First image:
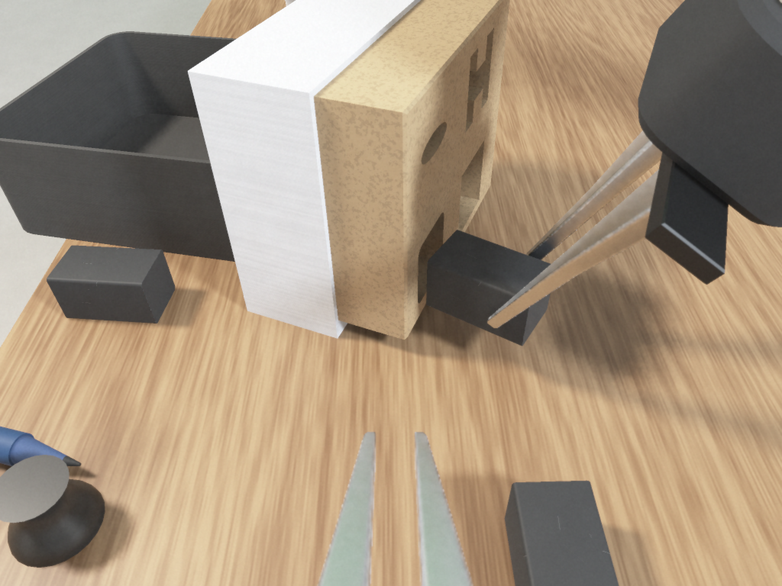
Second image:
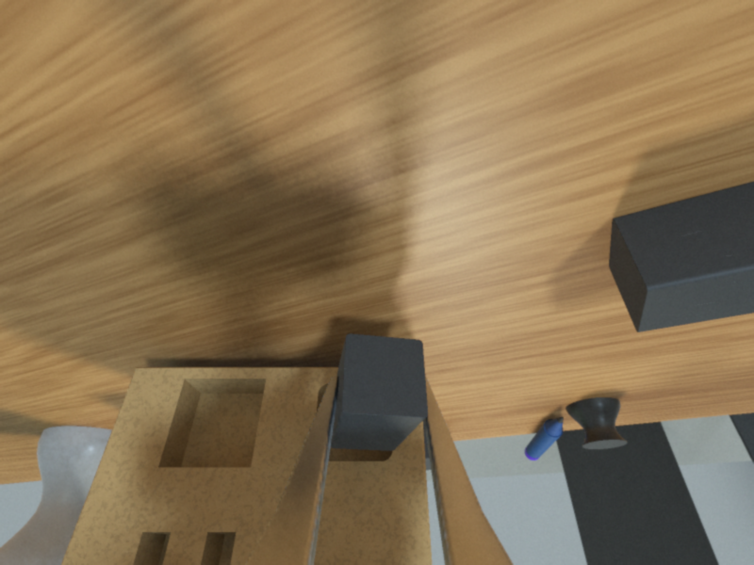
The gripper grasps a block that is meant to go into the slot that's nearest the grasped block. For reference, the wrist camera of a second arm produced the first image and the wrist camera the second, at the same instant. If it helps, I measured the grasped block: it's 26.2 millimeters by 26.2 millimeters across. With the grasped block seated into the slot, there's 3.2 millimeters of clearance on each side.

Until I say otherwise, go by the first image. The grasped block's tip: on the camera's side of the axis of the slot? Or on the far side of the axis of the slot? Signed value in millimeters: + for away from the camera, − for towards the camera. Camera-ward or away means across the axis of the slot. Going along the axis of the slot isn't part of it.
-3.5

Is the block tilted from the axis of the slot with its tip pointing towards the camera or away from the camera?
Away

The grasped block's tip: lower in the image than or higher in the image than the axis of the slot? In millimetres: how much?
2.9 mm lower

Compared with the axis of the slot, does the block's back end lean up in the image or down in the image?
Down

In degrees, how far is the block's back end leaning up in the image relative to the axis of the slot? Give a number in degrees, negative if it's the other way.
-7

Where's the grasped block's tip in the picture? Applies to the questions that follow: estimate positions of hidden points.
(441, 267)

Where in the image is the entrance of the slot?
(431, 258)

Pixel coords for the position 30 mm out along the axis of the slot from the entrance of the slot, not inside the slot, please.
(496, 274)

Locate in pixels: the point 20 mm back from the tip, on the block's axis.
(482, 283)

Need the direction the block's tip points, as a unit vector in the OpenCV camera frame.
[-0.84, -0.36, 0.41]

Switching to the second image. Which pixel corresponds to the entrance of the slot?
(353, 420)

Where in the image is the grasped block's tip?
(363, 416)

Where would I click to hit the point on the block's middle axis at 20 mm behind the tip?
(371, 400)

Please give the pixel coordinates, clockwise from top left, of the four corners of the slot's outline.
(318, 383), (391, 383), (393, 461), (311, 461)

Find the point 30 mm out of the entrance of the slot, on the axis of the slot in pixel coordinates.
(349, 396)

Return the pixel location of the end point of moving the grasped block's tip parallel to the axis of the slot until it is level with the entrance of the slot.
(364, 420)

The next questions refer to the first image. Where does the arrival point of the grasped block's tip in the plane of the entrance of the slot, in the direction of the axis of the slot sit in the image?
(427, 263)

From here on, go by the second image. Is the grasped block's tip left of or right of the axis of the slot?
Right
